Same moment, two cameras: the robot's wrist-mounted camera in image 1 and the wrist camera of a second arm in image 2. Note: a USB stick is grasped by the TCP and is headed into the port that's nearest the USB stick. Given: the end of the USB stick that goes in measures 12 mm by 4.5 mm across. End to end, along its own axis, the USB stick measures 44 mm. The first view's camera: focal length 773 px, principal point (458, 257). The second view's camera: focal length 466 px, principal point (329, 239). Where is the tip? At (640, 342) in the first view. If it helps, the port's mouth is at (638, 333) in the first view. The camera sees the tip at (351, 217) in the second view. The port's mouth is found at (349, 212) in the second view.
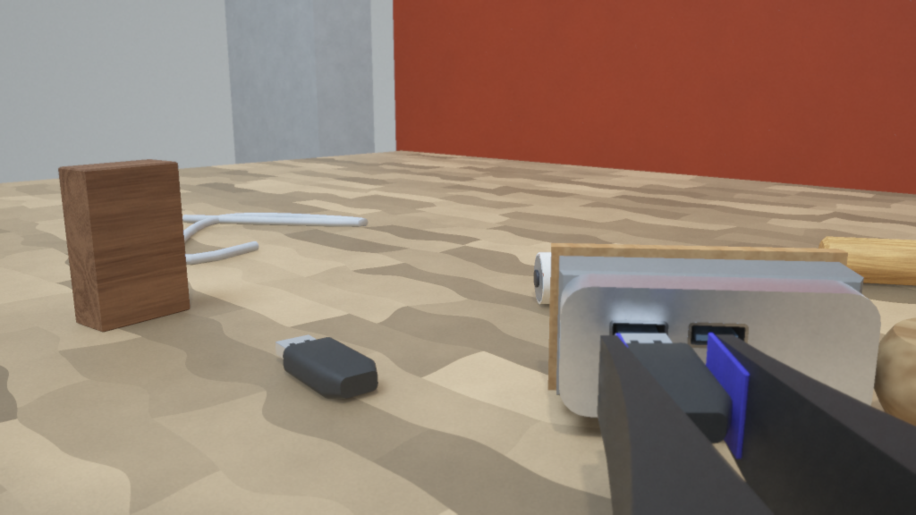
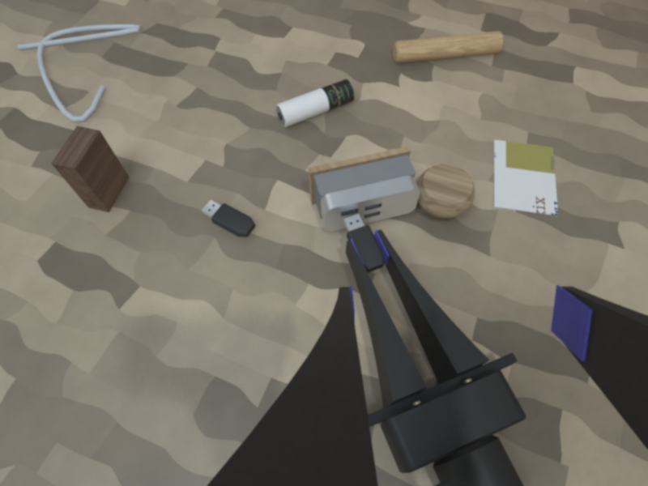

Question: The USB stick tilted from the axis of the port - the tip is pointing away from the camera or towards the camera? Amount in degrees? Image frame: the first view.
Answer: 4° towards
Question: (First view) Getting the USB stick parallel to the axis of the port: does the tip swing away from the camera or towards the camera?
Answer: away
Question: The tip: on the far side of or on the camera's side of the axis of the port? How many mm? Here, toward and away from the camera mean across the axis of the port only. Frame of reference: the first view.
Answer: 0.9 mm to the far side
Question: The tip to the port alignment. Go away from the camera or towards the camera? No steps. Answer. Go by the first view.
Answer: towards
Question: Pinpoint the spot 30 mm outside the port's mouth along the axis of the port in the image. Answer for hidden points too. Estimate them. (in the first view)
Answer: (653, 378)
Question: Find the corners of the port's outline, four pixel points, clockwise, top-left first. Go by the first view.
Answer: (612, 322), (665, 324), (664, 343), (611, 341)
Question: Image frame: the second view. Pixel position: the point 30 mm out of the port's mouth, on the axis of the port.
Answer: (361, 246)
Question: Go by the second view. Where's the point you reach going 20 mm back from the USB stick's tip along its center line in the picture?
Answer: (361, 239)
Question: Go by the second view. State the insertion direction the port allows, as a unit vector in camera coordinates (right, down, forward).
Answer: [-0.26, -0.85, 0.46]
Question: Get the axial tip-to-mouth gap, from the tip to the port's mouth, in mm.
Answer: 4.0
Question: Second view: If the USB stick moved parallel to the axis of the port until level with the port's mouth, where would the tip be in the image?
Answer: (349, 213)
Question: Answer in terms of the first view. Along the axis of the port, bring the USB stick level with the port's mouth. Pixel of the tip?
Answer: (638, 336)
